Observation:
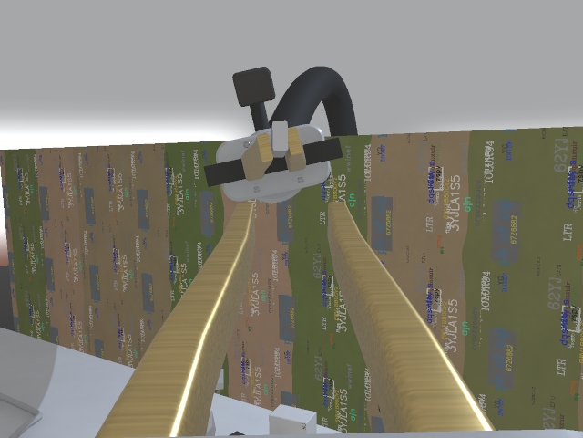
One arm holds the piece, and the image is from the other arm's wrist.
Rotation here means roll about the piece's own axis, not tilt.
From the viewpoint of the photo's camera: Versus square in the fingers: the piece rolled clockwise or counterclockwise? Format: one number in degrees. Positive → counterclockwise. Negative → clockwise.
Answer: -11.2
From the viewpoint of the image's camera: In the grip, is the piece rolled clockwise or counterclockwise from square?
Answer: clockwise
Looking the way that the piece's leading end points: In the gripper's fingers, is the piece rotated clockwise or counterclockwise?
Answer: counterclockwise
